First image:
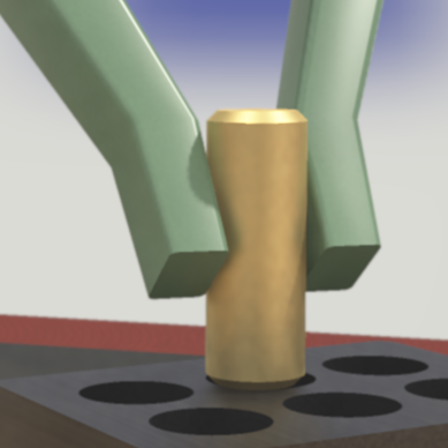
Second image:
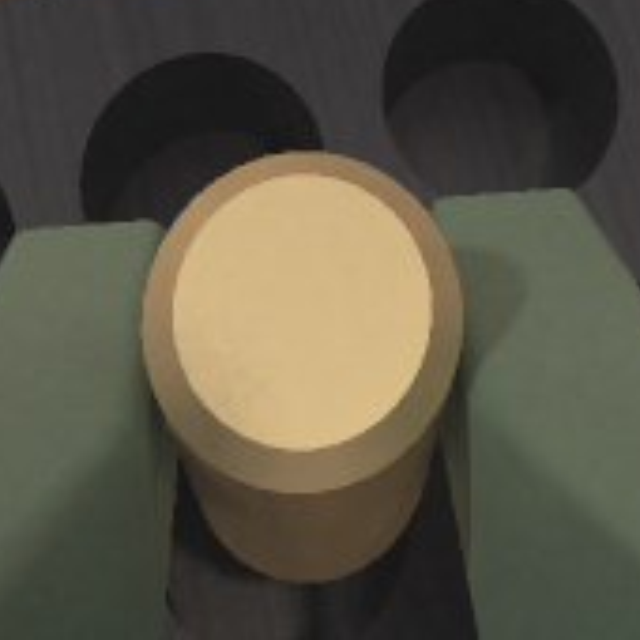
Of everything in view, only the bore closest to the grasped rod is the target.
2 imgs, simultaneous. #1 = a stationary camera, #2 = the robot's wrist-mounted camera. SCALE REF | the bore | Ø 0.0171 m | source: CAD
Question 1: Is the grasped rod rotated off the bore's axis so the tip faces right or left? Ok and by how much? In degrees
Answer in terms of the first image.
0 deg
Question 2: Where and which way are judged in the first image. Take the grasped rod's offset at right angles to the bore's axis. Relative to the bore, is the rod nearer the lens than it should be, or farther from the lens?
Nearer
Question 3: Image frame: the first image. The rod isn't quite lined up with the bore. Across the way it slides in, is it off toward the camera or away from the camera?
toward
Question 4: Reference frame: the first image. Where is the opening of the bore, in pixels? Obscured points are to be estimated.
x=260, y=378
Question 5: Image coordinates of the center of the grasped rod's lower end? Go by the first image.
x=255, y=382
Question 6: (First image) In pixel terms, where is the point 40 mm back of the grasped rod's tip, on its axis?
x=256, y=117
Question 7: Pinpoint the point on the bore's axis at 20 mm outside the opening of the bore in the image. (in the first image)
x=261, y=248
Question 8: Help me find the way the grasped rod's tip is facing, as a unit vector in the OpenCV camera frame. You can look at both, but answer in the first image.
[0.00, 0.99, 0.10]
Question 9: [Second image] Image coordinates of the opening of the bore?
x=278, y=510
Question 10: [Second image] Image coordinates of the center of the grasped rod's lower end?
x=309, y=450
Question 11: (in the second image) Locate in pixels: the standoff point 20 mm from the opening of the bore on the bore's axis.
x=270, y=460
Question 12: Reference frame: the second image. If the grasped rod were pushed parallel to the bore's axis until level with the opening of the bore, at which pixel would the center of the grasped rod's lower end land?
x=309, y=451
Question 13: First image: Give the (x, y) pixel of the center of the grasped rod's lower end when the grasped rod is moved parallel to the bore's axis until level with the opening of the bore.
x=255, y=383
